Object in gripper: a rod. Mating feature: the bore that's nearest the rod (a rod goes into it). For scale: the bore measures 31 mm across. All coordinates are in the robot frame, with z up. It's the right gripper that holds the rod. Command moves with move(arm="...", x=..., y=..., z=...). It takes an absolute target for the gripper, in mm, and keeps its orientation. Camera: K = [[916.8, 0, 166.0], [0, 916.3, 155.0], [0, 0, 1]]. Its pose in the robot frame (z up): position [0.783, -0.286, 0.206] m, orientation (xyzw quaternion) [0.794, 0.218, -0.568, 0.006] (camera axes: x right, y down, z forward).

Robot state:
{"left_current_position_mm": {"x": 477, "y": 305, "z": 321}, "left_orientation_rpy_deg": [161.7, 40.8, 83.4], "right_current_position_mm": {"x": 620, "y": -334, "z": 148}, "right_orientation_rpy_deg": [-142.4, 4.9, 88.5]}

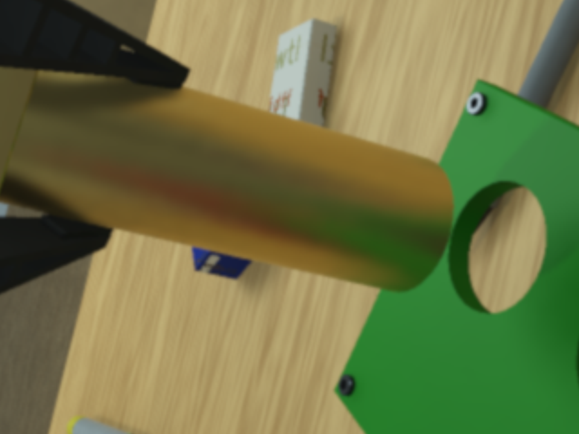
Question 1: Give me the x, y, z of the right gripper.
{"x": 620, "y": -334, "z": 148}
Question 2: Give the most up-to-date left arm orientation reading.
[161.7, 40.8, 83.4]
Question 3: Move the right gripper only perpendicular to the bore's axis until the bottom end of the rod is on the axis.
move(arm="right", x=620, y=-334, z=148)
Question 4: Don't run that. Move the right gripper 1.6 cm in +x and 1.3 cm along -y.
move(arm="right", x=636, y=-347, z=148)
